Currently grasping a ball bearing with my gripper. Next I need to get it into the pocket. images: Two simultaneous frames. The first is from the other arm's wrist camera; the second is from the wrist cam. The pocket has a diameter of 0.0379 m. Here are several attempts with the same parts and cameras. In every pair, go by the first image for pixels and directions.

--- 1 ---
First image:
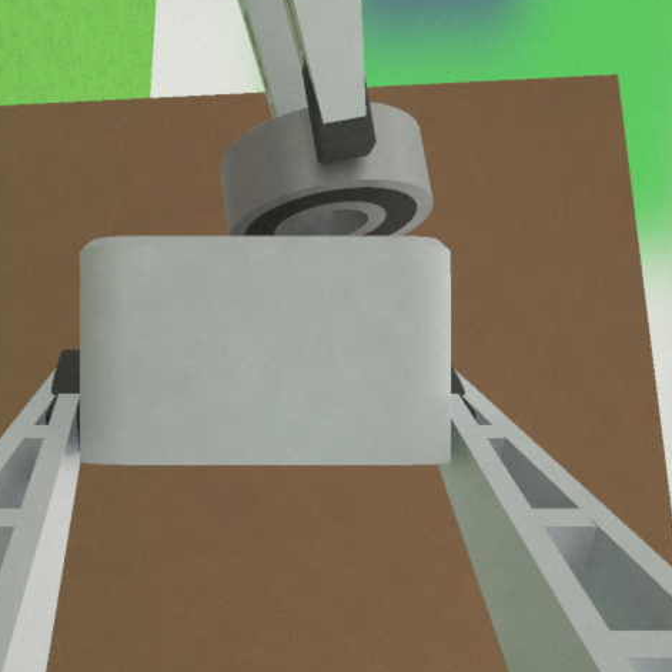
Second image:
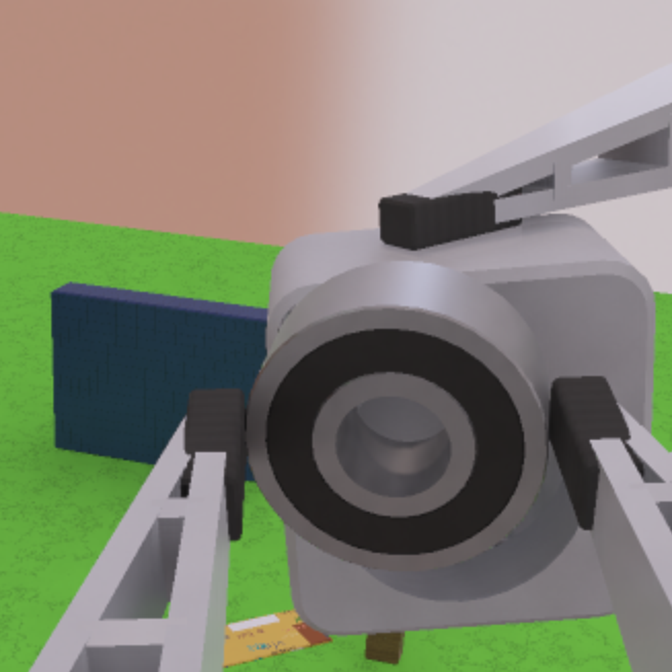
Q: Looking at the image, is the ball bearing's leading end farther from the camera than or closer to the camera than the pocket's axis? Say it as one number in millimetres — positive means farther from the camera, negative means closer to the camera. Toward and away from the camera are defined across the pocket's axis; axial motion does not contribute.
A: +9.4
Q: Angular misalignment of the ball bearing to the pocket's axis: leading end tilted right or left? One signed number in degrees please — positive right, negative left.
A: +8
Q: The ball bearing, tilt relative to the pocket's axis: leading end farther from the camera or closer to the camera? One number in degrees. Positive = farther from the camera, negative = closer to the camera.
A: -10
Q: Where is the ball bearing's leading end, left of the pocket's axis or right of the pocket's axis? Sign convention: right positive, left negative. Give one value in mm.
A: +16.8
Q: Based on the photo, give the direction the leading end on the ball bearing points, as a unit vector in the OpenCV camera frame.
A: [0.12, 0.97, -0.20]

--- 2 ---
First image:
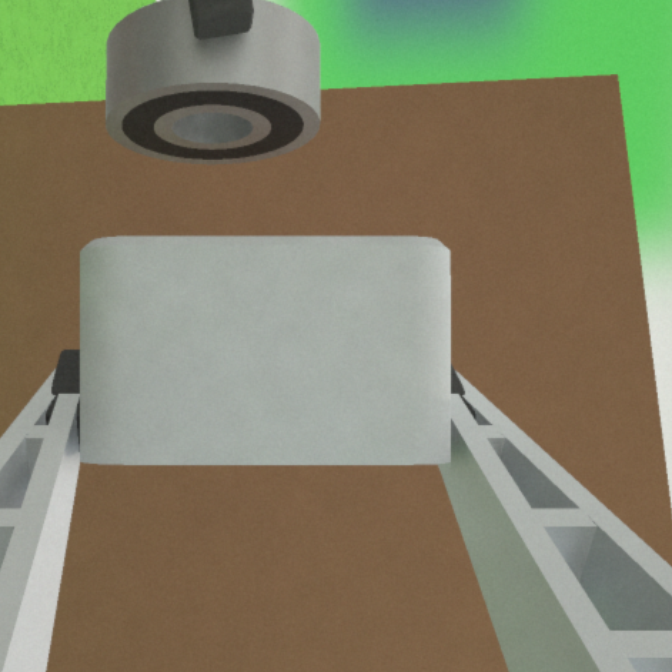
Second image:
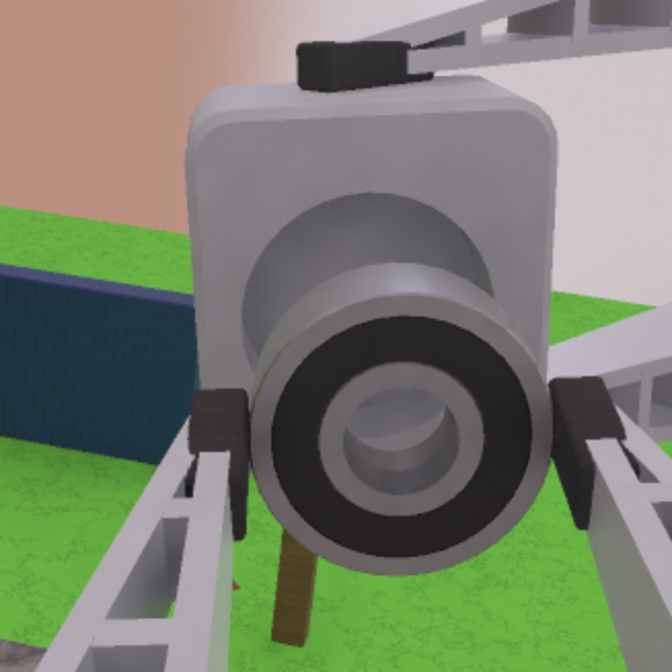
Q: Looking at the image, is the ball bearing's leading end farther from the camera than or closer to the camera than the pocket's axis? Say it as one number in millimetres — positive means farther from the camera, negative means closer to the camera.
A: -0.6
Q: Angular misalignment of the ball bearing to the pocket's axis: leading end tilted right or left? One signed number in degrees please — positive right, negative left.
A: 0
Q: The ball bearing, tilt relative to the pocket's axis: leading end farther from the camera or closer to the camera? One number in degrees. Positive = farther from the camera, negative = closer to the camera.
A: -4
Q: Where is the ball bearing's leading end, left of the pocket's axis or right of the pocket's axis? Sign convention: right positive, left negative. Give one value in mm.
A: -4.0
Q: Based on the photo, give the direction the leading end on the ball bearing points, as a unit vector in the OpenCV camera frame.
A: [-0.01, 1.00, -0.07]

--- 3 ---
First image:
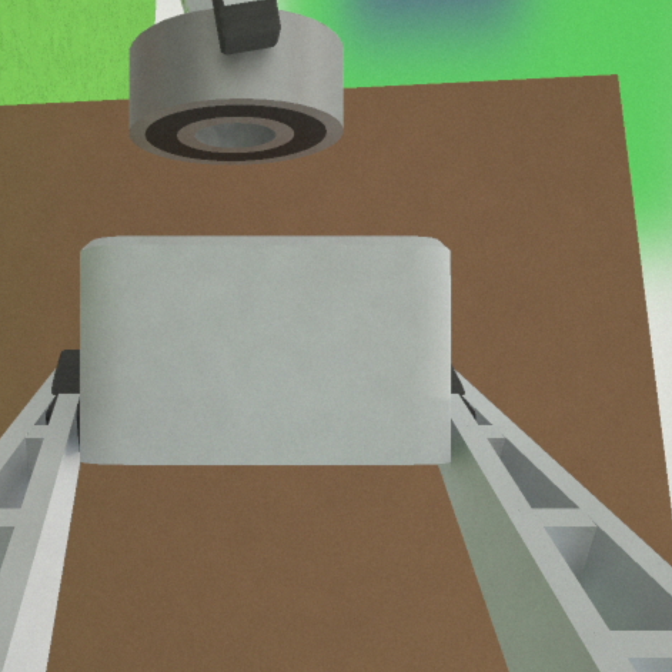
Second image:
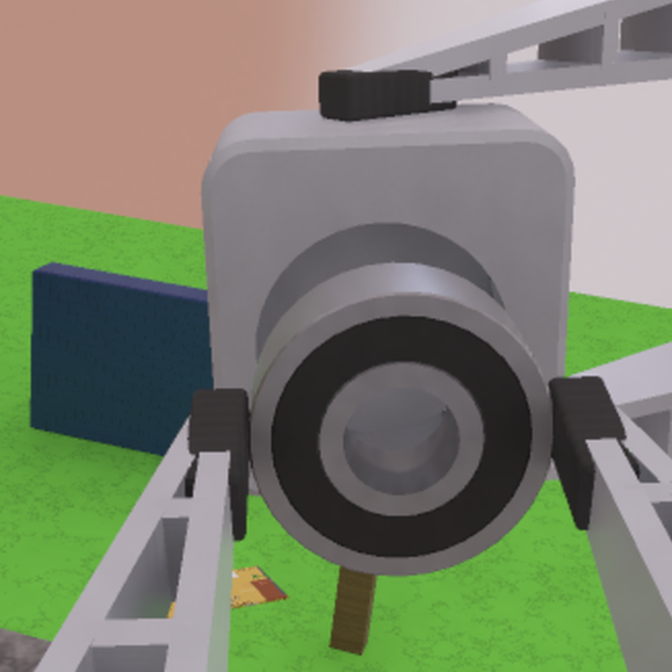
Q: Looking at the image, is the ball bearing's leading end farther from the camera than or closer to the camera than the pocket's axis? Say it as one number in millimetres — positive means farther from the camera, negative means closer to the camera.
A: 0.0
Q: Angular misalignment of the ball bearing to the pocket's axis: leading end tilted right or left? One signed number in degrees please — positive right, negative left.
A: 0
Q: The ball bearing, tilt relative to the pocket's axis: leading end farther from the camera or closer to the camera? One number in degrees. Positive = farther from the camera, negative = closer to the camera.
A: 0
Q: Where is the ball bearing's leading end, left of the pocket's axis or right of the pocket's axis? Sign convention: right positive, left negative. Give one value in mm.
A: 0.0
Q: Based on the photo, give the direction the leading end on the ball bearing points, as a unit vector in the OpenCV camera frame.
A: [0.00, 1.00, -0.01]

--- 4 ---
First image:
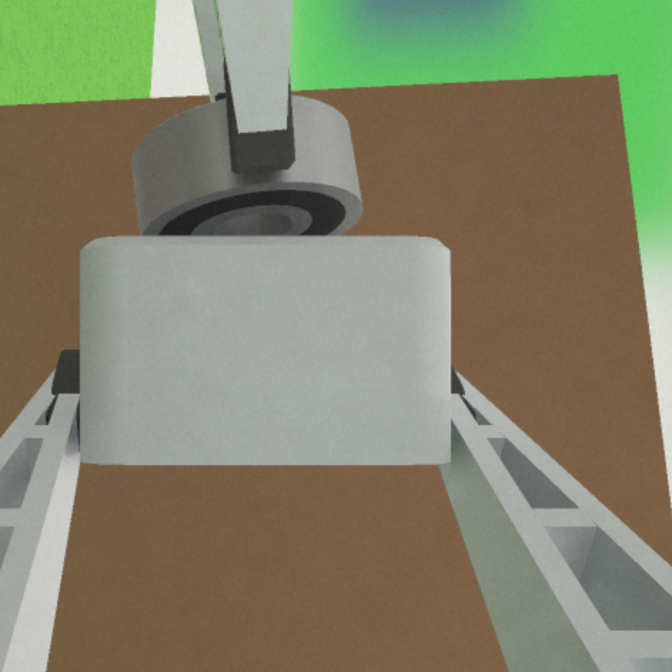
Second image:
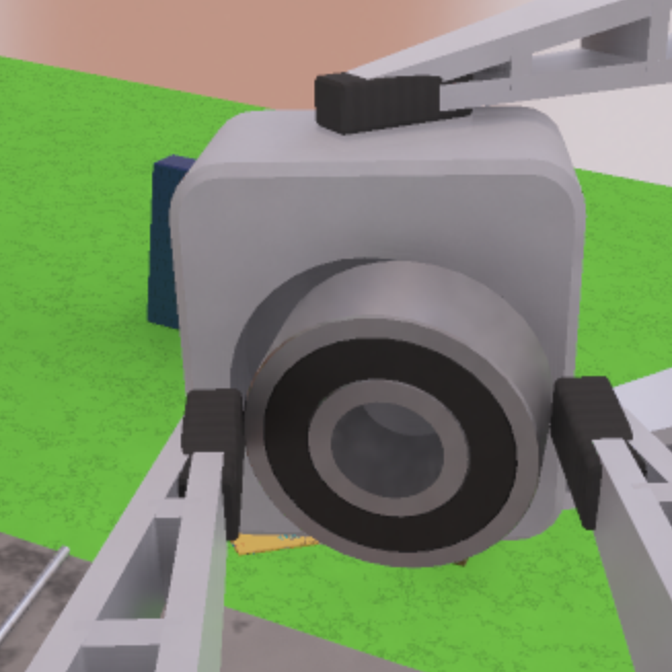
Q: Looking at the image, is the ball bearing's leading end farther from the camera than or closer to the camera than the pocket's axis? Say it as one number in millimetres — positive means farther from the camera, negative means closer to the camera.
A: -5.7
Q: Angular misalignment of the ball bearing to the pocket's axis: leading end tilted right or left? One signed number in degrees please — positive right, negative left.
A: +8
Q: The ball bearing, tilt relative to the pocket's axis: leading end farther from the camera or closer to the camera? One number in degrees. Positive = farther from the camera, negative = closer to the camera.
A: -9
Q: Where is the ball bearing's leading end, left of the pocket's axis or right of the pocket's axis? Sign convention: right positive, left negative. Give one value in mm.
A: +2.7
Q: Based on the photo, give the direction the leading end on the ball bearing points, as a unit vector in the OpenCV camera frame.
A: [0.13, 0.98, -0.17]

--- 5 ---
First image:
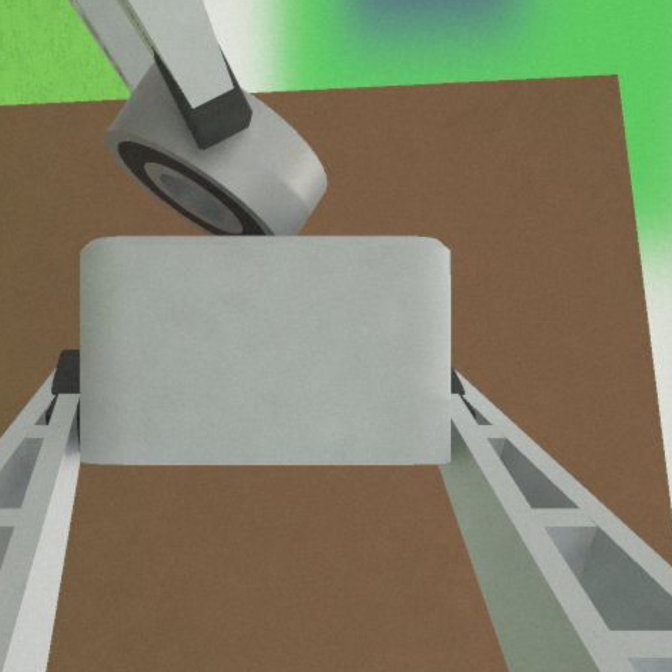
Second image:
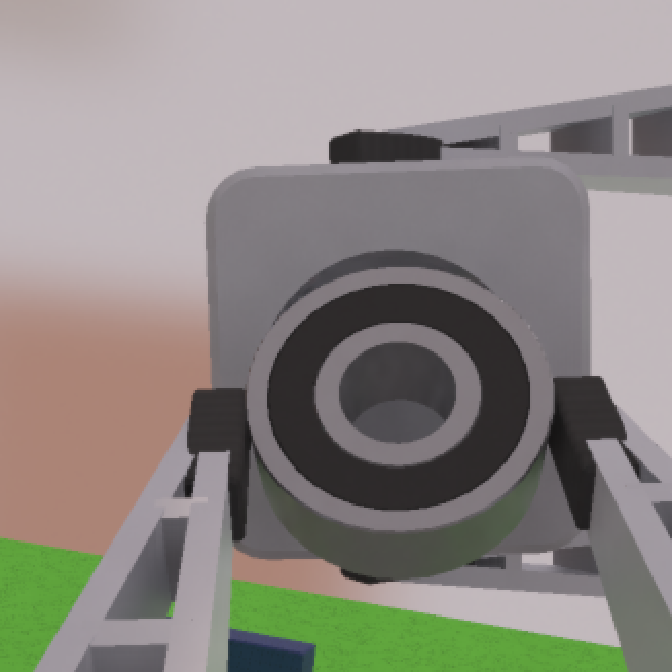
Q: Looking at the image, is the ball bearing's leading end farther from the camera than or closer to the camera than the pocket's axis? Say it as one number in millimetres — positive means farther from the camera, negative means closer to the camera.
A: -0.3
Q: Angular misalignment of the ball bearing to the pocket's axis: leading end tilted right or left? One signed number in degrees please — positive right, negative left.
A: -33
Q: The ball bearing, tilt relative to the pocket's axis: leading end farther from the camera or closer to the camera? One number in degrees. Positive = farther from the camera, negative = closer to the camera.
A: -4
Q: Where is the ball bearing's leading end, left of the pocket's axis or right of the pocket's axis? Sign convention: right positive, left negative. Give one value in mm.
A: -7.4
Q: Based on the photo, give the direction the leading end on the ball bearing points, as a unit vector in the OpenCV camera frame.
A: [-0.55, 0.84, -0.05]

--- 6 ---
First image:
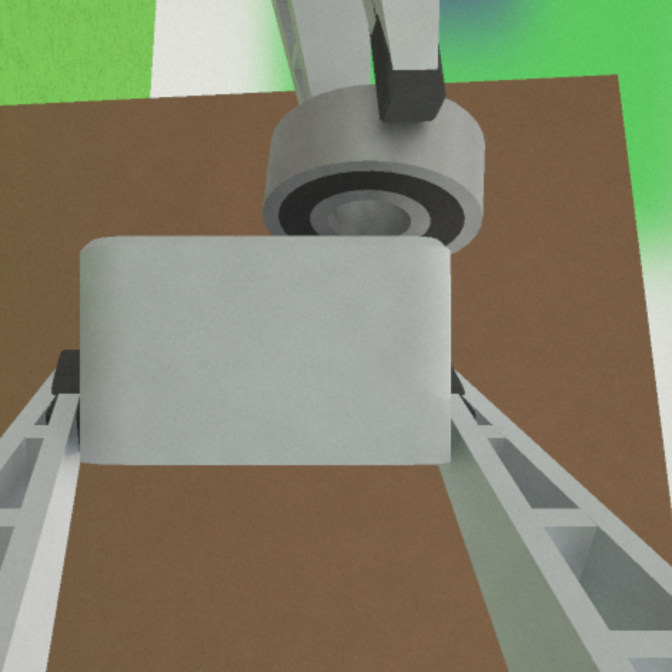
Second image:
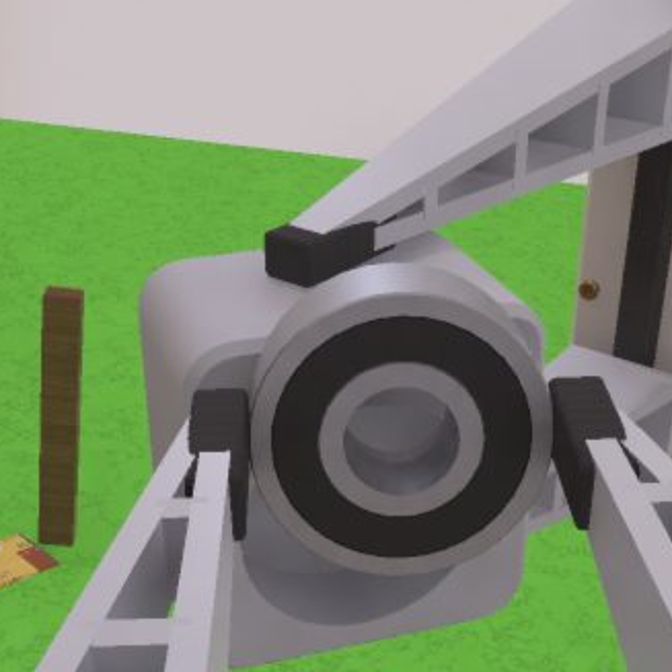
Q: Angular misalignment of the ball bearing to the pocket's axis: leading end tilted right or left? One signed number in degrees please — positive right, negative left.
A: -5
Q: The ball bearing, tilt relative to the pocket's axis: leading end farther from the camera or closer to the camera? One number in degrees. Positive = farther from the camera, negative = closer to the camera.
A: -18
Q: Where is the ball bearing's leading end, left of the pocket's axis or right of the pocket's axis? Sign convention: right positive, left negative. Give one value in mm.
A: +23.1
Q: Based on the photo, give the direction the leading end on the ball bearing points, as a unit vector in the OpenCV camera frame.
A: [-0.13, 0.95, -0.30]
